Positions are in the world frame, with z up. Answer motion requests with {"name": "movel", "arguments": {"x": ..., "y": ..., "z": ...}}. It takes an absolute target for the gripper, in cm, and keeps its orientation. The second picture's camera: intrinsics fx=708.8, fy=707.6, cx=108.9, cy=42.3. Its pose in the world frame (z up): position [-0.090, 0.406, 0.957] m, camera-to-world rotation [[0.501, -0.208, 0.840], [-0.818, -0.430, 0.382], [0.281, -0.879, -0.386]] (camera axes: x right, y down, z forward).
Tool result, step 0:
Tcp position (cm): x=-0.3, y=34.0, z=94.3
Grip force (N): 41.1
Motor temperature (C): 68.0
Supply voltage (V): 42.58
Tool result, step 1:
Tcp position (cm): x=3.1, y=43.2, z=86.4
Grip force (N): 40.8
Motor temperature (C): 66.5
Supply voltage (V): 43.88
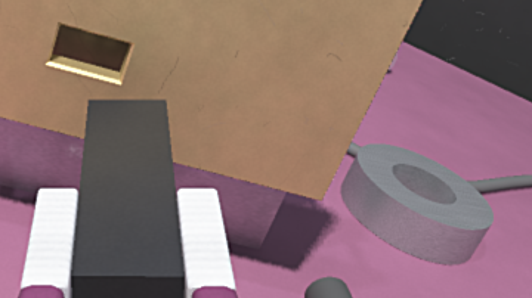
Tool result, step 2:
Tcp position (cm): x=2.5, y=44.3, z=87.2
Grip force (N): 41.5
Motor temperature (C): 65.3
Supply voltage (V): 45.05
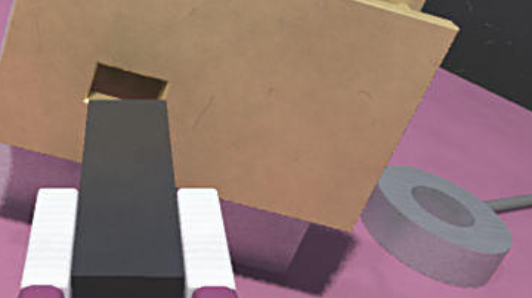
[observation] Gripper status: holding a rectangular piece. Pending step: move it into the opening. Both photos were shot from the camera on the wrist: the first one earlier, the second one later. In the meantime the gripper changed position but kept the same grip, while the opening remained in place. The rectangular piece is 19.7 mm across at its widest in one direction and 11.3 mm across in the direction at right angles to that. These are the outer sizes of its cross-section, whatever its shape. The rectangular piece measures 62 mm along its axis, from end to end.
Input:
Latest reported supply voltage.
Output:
45.05 V
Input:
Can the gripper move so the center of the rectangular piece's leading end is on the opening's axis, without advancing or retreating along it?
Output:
{"name": "movel", "arguments": {"x": 2.5, "y": 44.3, "z": 87.2}}
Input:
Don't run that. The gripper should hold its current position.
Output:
{"name": "movel", "arguments": {"x": 2.5, "y": 44.3, "z": 87.2}}
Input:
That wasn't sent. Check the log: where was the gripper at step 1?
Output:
x=3.1, y=43.2, z=86.4
